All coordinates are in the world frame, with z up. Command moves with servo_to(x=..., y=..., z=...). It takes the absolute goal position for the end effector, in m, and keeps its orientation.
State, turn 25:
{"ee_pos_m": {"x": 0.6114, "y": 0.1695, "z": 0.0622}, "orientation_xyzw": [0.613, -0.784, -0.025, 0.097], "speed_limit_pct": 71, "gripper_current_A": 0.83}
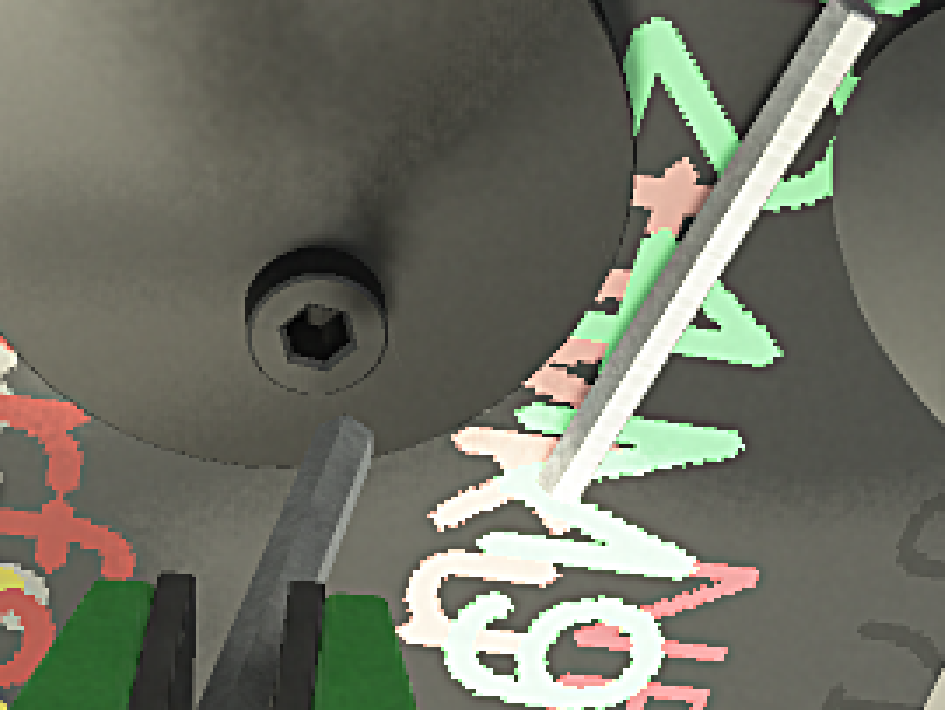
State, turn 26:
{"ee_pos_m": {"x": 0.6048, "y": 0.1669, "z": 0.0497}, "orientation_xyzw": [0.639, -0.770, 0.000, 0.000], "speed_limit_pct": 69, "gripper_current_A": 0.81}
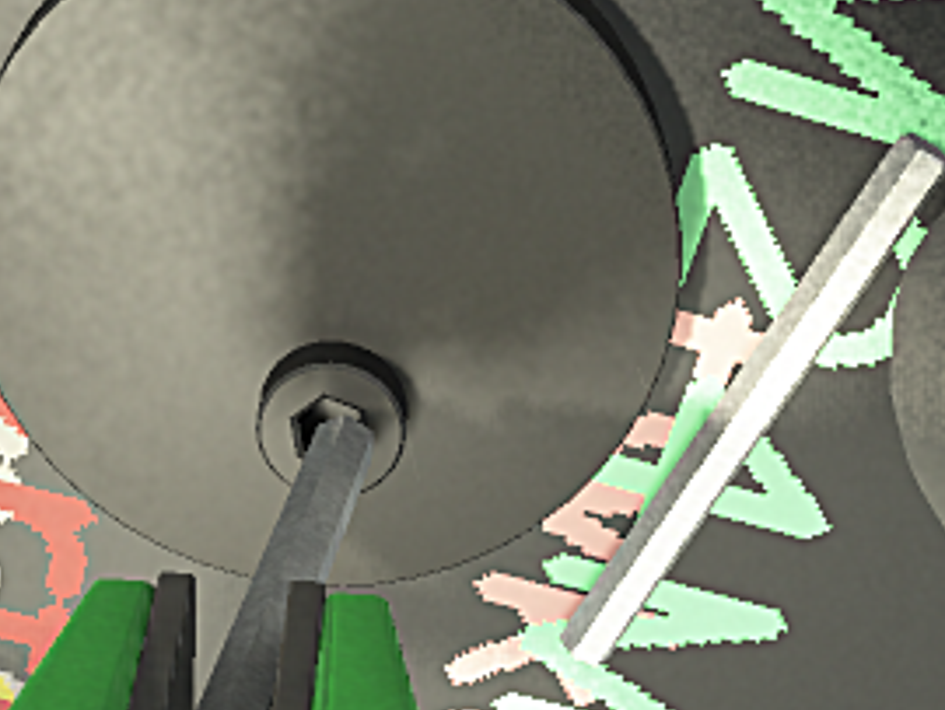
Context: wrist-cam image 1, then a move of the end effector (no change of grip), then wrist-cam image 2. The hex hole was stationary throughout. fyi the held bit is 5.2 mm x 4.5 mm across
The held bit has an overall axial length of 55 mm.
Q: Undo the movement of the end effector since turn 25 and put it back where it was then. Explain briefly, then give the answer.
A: Now at {"x": 0.6048, "y": 0.1669, "z": 0.0497}
Move by {"x": 0.0066, "y": 0.0026, "z": 0.0125}
x: 0.6048 + 0.0066 = 0.6114
y: 0.1669 + 0.0026 = 0.1695
z: 0.0497 + 0.0125 = 0.0622
So: servo_to(x=0.6114, y=0.1695, z=0.0622)
